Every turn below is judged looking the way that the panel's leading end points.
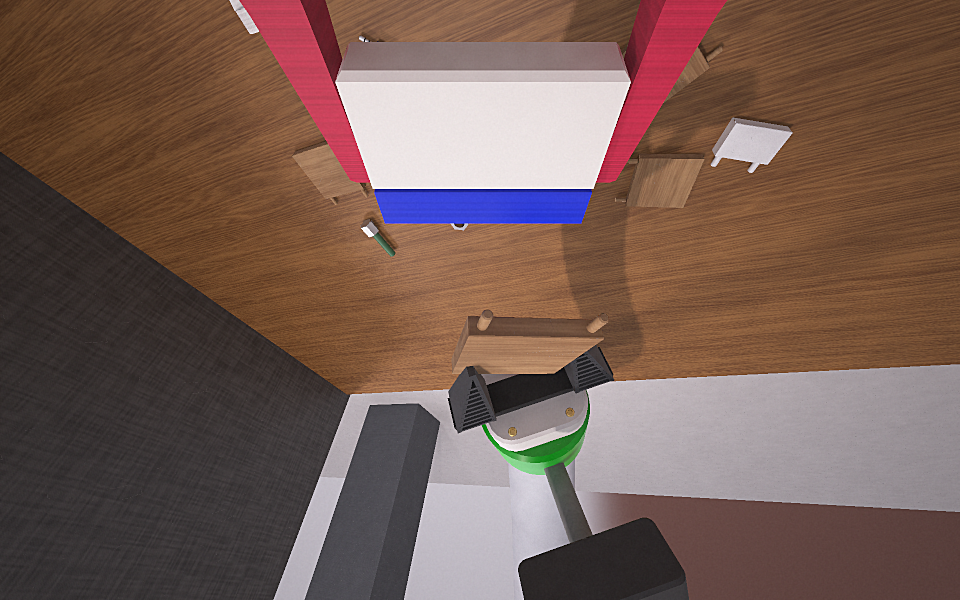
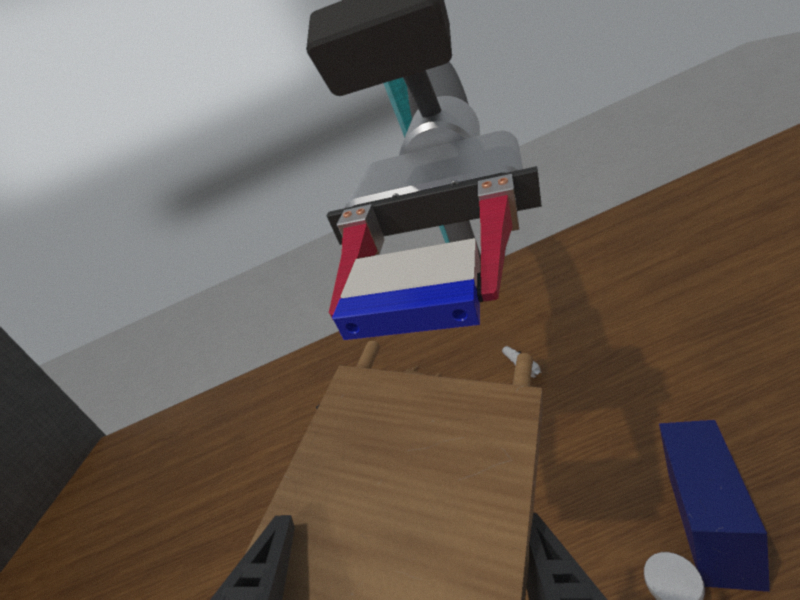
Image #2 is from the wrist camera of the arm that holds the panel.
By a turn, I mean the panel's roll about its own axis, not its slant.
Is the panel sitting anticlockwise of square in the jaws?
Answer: Yes
